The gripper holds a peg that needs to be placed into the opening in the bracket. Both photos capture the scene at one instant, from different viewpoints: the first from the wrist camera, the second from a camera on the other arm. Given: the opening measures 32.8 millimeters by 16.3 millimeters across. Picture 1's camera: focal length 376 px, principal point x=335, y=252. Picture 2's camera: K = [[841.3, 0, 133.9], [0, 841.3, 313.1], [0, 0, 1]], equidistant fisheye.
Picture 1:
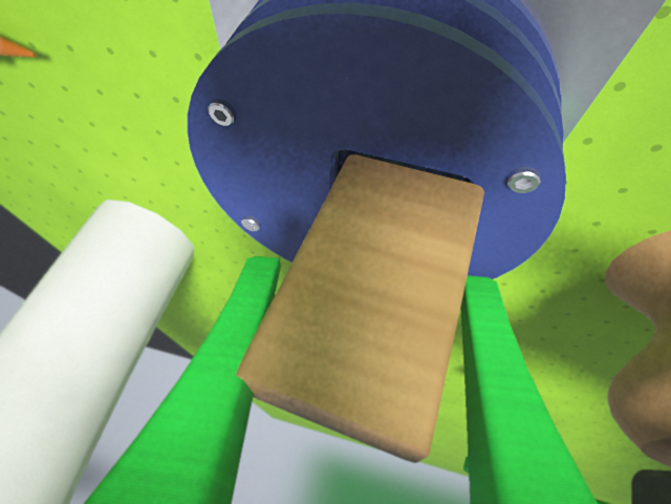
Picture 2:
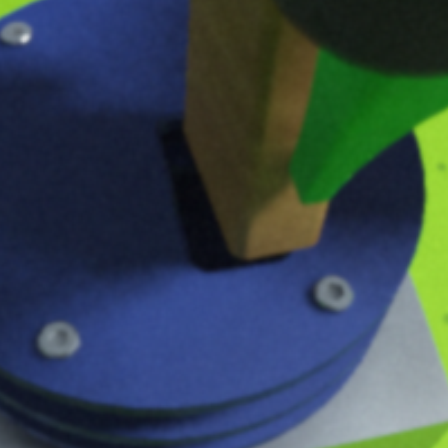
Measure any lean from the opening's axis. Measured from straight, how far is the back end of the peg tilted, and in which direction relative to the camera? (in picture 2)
5°, away from the camera
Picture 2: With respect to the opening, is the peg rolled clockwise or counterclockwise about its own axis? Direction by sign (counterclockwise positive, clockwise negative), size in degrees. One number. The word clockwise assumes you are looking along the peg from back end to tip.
3
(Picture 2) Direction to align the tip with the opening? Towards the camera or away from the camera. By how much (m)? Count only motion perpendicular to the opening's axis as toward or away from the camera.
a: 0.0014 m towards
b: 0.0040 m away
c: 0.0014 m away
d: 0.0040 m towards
c
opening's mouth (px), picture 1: x=397, y=189
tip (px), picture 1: x=408, y=192
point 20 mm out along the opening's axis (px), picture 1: x=380, y=255
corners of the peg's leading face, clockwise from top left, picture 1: x=346, y=152, x=487, y=187, x=467, y=230, x=345, y=197
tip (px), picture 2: x=248, y=180
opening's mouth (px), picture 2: x=221, y=182
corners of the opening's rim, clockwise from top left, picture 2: x=156, y=118, x=243, y=106, x=292, y=255, x=195, y=271
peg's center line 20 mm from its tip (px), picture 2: x=260, y=91
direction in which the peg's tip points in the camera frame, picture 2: [0.01, 0.54, 0.84]
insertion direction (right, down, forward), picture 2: [0.03, 0.46, 0.89]
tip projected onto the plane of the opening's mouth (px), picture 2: x=246, y=192
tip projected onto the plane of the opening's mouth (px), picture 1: x=411, y=181
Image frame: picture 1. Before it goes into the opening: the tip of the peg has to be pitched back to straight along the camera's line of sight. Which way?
Toward the lens
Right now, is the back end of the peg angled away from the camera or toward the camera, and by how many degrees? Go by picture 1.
Toward the camera, 2 degrees
